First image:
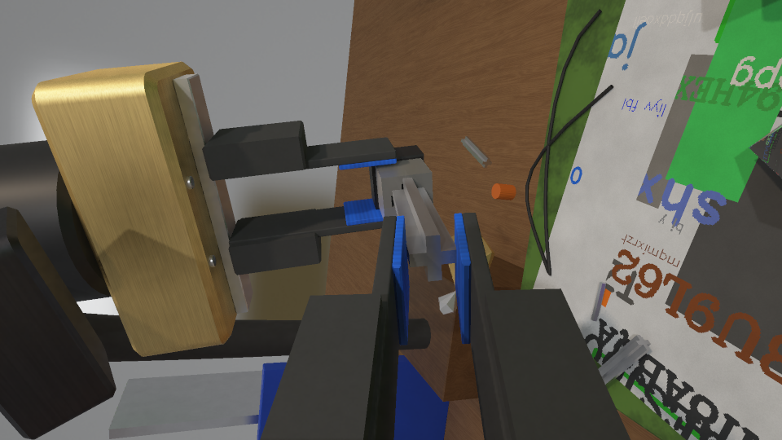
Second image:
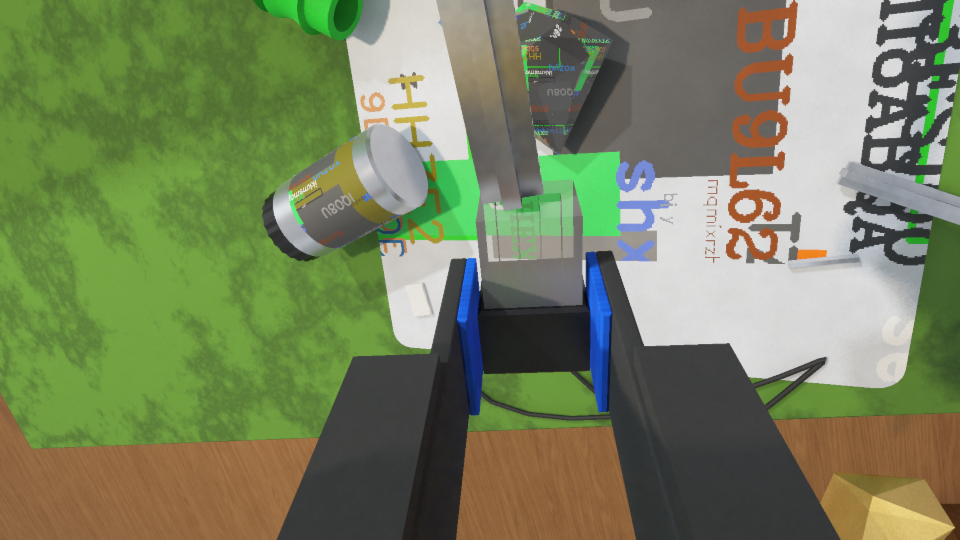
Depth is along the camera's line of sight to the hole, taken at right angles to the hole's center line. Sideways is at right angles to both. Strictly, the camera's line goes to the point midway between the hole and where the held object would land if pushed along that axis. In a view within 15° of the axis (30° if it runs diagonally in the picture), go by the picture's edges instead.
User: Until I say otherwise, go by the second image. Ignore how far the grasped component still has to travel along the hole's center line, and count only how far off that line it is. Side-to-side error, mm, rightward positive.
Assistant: -3 mm
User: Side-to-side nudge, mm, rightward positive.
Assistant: 3 mm
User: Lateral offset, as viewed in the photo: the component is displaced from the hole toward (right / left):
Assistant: Left
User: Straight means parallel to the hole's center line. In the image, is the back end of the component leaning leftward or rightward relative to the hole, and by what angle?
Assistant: Leftward, 7°
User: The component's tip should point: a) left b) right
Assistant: a
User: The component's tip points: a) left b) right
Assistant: b
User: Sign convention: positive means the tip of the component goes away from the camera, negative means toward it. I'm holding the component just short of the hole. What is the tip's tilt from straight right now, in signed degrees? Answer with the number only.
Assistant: 5
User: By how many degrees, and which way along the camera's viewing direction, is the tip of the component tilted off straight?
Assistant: 5° away from the camera
